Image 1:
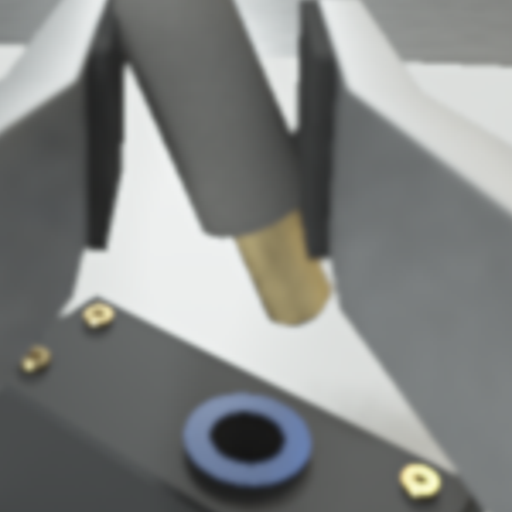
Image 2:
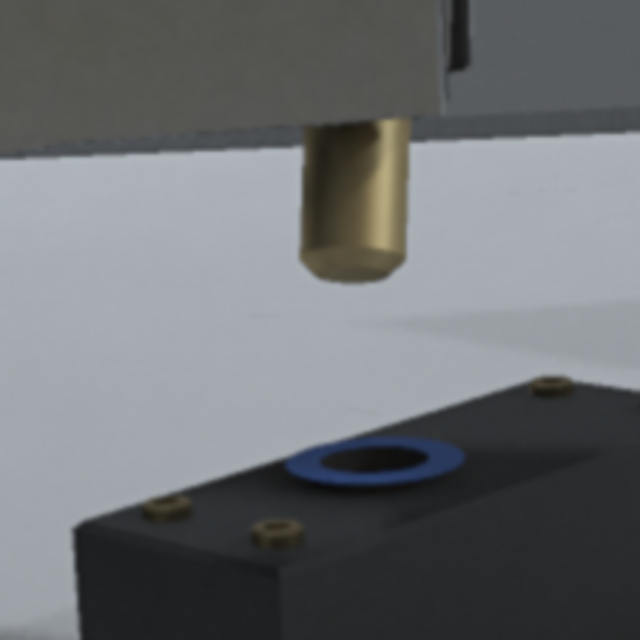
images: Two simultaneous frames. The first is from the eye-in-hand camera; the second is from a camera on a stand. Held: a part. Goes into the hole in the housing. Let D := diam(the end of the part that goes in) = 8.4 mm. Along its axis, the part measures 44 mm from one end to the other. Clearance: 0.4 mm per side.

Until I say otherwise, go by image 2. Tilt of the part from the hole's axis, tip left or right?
Left

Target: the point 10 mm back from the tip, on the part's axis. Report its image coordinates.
(356, 150)

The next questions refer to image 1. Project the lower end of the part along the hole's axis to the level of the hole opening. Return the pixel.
(297, 443)

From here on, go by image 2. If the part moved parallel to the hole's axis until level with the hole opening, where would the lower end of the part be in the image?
(358, 479)

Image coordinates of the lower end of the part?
(351, 275)

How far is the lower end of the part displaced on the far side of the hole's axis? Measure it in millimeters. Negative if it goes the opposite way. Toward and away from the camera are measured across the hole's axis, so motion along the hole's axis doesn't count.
-5.7

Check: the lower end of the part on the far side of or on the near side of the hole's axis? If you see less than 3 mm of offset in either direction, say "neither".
Near side

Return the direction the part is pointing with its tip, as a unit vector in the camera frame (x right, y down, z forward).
[-0.04, 1.00, -0.07]

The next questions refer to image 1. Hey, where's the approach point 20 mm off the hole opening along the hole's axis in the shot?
(252, 276)

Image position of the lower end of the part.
(302, 310)

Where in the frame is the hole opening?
(247, 437)

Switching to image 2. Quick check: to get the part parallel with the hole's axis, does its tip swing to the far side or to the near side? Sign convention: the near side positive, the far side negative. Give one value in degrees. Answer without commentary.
-24

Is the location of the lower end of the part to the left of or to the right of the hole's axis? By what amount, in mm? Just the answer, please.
Left, 1.4 mm

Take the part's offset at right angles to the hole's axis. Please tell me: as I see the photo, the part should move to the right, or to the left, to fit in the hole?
To the right

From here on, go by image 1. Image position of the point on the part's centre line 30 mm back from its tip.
(200, 75)

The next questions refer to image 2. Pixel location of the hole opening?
(374, 460)

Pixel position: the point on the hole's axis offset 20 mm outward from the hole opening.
(367, 217)
